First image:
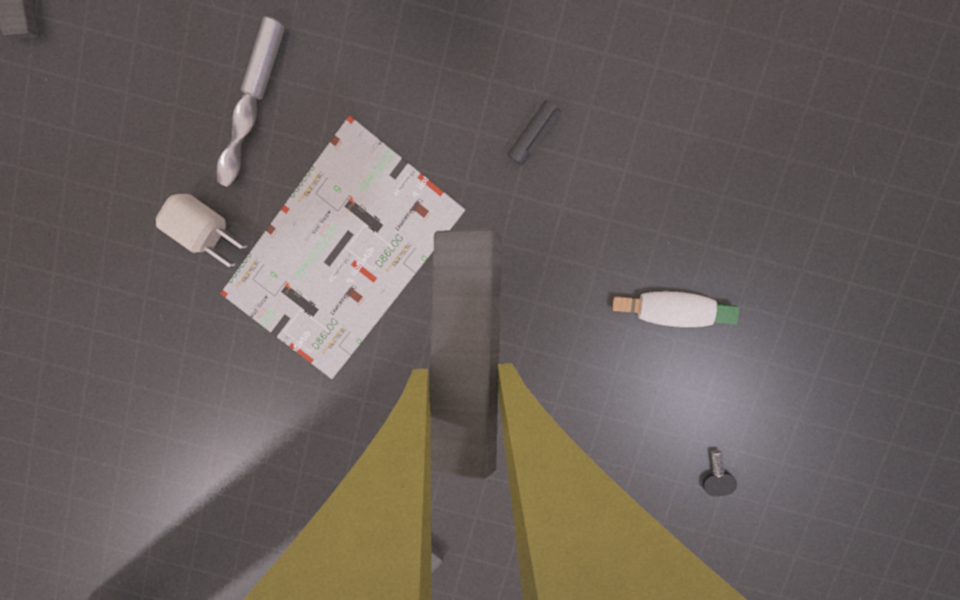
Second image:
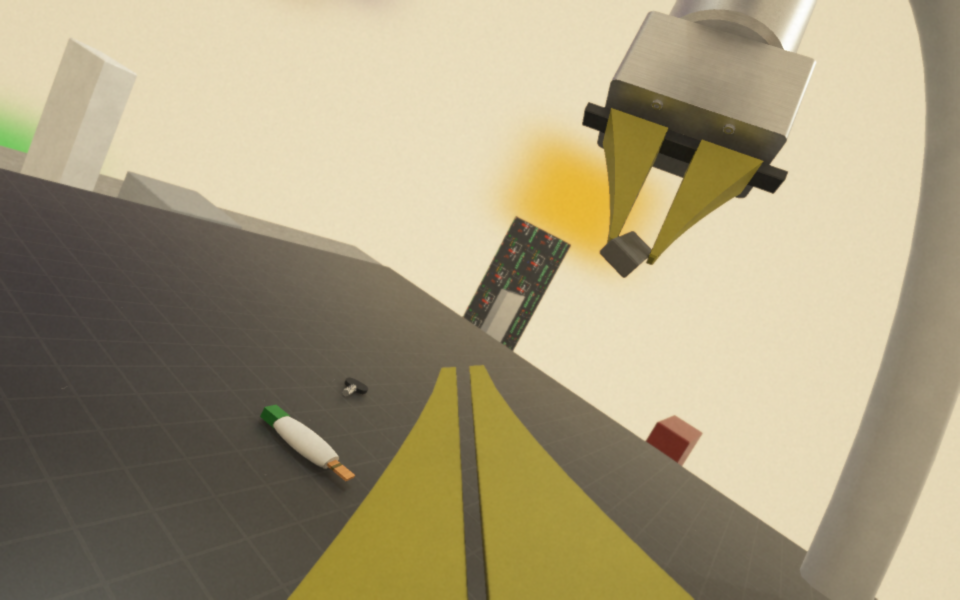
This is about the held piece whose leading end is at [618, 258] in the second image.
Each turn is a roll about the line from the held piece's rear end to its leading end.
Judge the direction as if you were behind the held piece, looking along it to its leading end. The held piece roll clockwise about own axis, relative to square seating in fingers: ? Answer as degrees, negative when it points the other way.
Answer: -23
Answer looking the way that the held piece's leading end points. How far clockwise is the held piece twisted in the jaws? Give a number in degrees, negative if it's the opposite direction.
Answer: -23
